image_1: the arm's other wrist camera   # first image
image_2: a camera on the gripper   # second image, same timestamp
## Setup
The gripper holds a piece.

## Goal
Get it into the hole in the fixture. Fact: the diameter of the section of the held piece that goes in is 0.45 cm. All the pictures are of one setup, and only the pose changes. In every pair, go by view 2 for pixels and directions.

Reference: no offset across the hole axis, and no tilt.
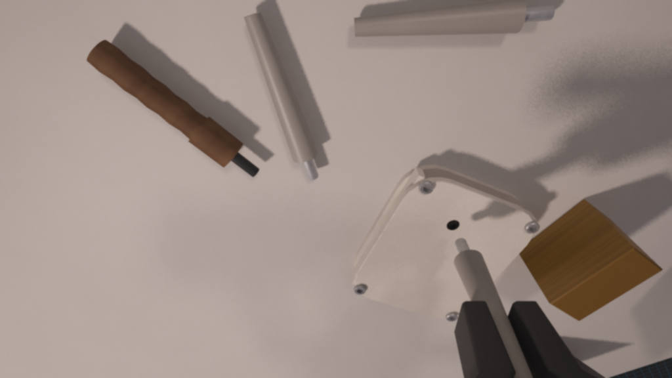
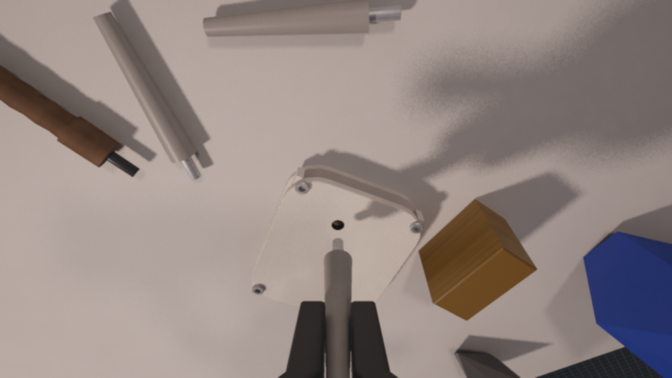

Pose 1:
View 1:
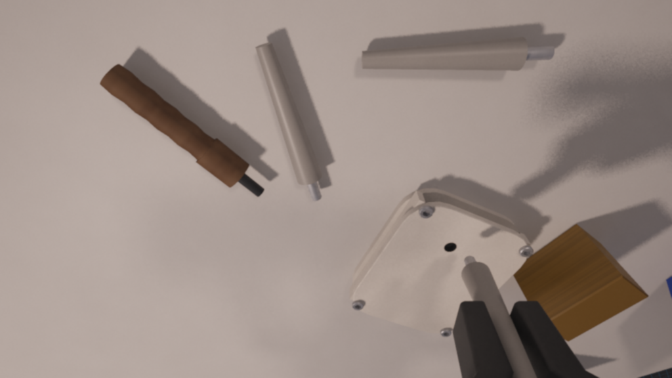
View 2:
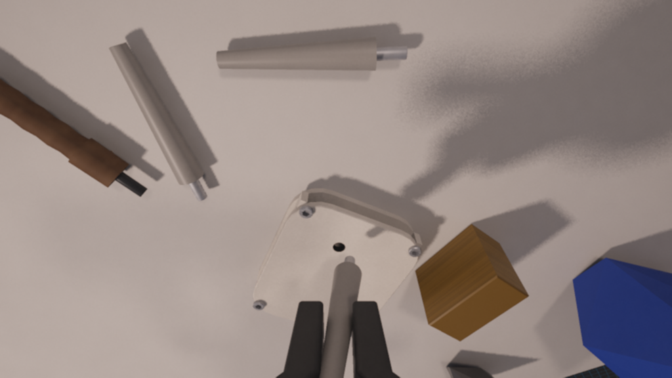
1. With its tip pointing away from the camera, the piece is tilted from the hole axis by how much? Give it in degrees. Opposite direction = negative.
14
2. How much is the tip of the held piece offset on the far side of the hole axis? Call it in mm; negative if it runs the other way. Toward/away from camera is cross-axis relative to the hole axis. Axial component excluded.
-2.8
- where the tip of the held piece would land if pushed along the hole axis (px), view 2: [349, 242]

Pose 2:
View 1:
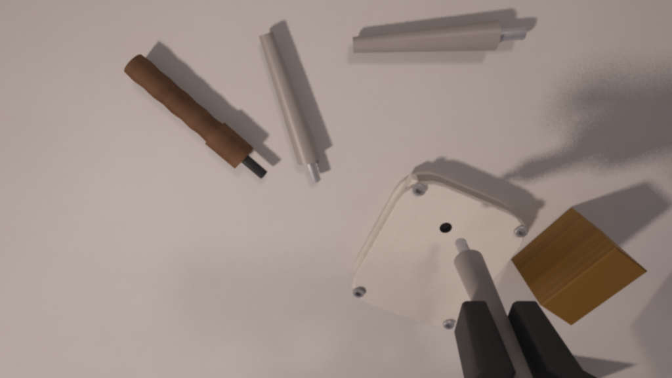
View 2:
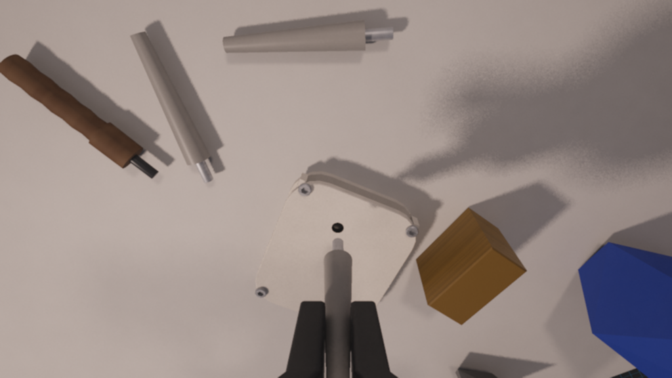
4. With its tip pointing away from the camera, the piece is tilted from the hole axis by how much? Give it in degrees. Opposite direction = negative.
-6
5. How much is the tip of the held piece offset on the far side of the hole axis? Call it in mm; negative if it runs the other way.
-5.3
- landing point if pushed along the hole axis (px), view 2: [339, 218]

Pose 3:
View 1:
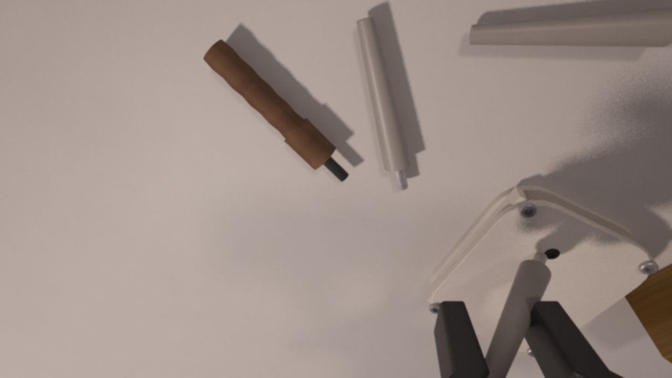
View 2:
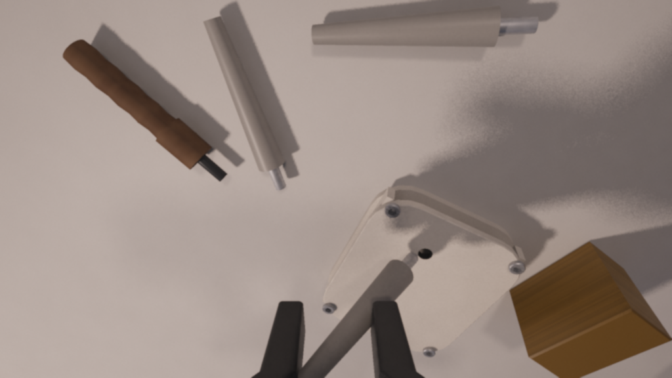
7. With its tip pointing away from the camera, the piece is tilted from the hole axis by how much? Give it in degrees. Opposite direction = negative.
5
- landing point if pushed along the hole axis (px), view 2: [413, 253]

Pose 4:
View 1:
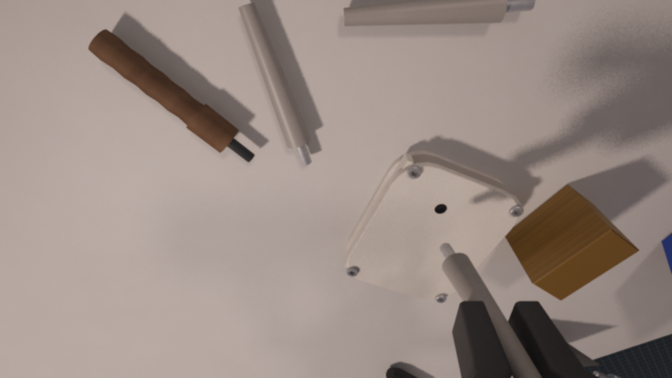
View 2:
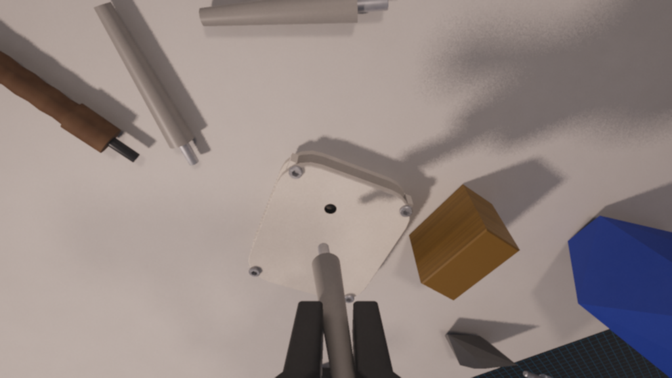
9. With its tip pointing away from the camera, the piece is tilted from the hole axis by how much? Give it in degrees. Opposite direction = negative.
5
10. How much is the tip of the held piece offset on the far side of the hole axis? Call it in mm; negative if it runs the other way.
4.0
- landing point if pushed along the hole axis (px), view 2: [324, 215]
